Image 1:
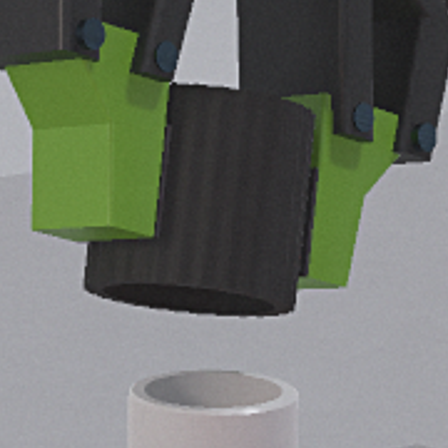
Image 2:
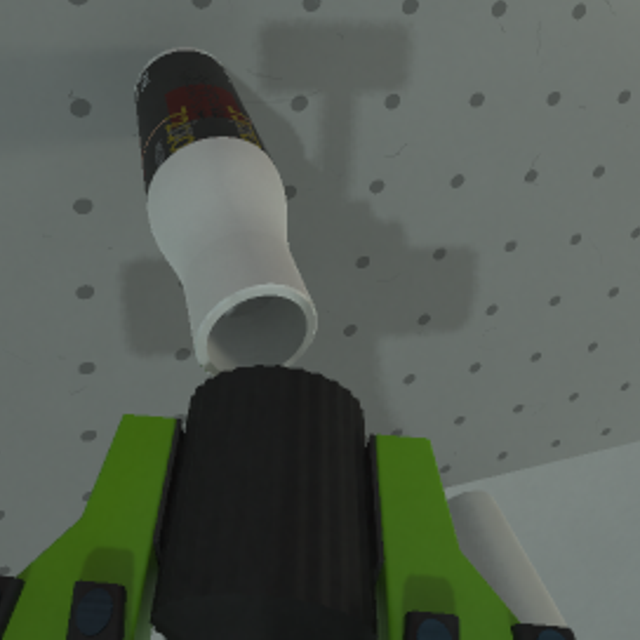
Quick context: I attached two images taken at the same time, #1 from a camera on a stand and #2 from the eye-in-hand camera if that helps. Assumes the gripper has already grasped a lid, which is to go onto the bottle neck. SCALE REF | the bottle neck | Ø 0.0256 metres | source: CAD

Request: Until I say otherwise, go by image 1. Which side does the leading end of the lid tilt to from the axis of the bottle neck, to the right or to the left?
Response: Left

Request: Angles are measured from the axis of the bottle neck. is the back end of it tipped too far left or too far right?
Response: right

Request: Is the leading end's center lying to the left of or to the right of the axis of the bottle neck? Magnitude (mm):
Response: 4.0 mm left

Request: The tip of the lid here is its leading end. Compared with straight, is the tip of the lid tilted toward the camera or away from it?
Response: The tip is tilted 21° toward the camera.

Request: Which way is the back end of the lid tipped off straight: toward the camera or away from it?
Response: The back end is tipped away from the camera.

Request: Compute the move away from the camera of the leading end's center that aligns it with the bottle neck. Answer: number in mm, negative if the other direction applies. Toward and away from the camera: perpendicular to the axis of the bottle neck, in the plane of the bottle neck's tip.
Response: -3.6
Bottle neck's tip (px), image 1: [213, 390]
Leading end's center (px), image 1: [188, 299]
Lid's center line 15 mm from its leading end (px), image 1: [199, 201]
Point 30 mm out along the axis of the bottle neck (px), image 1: [217, 195]
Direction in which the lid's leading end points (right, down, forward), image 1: [-0.11, 0.99, -0.09]
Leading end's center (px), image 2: [276, 413]
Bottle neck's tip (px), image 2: [258, 336]
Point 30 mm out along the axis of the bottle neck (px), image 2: [303, 486]
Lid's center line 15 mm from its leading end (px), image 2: [270, 509]
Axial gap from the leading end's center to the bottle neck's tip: 13.2 mm
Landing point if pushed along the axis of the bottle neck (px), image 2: [259, 356]
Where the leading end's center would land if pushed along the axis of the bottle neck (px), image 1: [187, 383]

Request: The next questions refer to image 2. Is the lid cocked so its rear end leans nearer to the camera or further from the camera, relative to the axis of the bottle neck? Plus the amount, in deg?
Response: 7 degrees further

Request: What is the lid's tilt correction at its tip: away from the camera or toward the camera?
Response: The tip needs 7° away from the camera.

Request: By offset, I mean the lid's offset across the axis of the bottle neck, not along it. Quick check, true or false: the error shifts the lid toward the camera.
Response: False

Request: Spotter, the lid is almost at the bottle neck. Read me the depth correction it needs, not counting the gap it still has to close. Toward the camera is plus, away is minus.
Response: +5.3 mm
